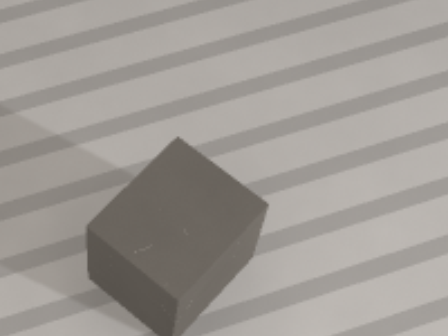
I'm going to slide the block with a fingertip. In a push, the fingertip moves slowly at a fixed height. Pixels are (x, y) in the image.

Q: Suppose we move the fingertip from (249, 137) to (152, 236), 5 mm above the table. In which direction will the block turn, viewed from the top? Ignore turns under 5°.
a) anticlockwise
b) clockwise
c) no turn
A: a
